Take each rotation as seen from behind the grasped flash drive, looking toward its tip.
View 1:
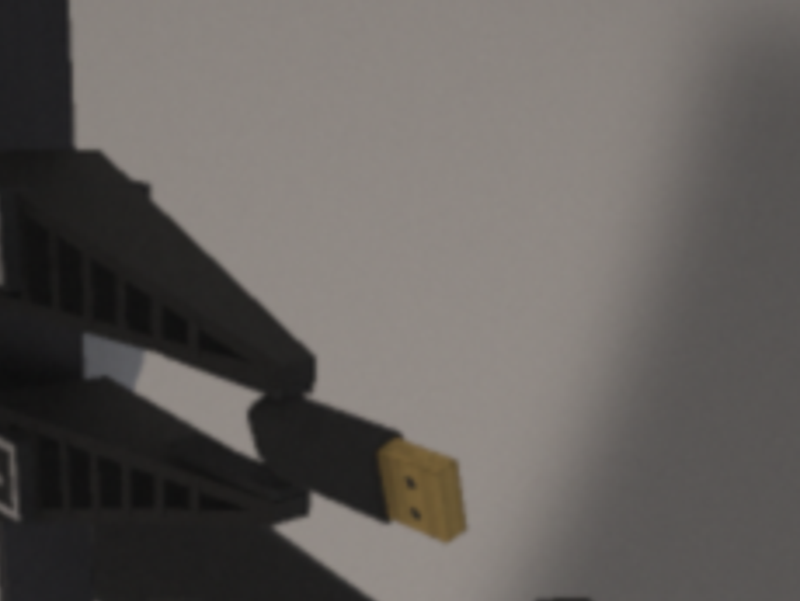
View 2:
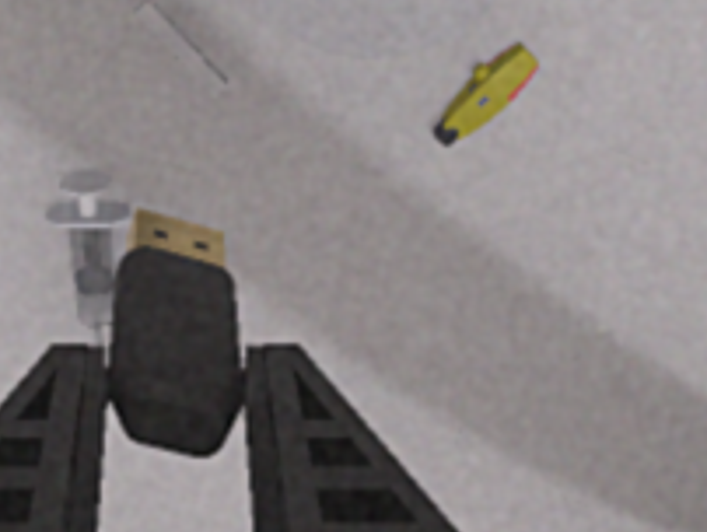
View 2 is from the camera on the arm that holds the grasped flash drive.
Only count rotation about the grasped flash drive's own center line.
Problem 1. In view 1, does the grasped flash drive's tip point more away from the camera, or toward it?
toward
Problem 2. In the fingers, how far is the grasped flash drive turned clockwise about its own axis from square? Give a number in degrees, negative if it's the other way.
18
